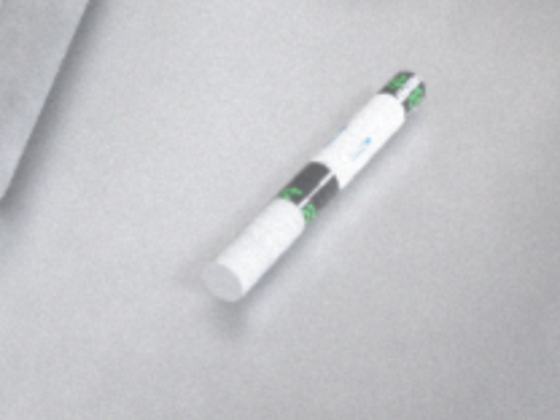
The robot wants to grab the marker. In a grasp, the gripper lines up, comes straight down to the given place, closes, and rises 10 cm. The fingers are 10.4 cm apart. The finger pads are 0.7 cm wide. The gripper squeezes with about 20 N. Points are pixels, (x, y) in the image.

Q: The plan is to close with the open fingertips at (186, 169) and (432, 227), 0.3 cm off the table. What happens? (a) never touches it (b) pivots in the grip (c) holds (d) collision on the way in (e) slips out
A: c
